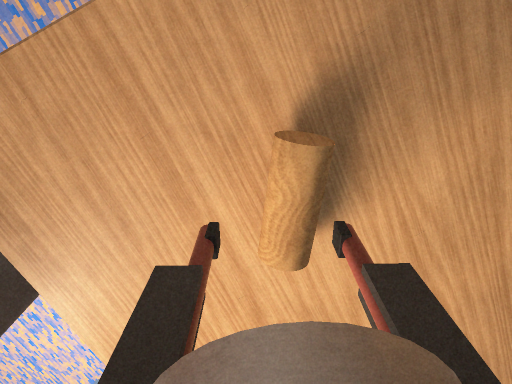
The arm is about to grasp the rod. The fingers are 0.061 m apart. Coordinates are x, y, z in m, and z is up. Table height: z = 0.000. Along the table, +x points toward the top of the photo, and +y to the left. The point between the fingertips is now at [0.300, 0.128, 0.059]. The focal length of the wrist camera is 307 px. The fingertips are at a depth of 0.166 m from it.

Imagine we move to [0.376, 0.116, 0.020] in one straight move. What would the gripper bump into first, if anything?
Nothing
